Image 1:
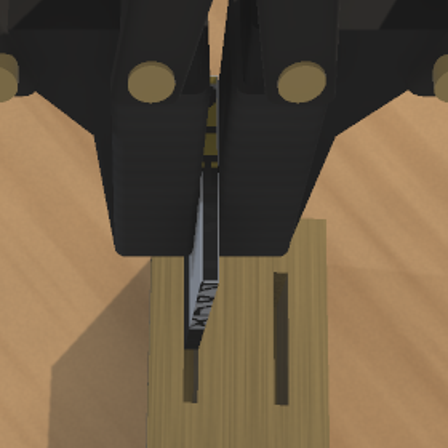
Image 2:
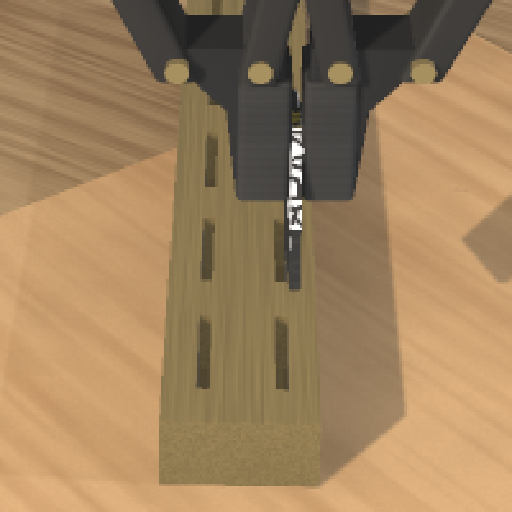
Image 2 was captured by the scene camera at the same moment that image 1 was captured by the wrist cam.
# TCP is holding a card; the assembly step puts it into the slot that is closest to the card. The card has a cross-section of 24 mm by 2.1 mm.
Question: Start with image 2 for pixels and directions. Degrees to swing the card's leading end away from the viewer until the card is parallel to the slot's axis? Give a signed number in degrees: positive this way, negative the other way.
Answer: 11
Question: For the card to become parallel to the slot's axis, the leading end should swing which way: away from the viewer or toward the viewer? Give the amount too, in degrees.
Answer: away, 11 degrees
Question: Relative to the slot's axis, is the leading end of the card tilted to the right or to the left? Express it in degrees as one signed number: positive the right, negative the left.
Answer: 1
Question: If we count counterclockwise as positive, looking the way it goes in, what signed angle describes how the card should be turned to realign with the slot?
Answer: -2°
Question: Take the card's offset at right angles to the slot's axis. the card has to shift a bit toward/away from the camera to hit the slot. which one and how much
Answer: away, 1 mm
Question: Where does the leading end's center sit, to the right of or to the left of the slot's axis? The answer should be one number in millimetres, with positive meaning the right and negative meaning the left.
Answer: 1
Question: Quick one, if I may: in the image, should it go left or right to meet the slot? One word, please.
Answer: left
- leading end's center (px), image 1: (191, 270)
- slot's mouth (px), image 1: (191, 335)
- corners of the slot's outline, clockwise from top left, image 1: (185, 270), (199, 270), (197, 402), (183, 402)
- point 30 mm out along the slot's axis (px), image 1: (205, 240)
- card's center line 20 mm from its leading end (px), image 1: (201, 218)
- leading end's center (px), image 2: (291, 265)
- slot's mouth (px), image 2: (282, 352)
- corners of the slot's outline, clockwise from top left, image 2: (275, 316), (287, 316), (289, 389), (276, 389)
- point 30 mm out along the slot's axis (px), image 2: (285, 222)
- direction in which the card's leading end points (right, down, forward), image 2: [-0.01, 0.97, 0.25]
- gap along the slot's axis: 21 mm
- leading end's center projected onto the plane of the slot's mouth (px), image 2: (289, 354)
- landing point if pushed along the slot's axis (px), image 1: (183, 331)
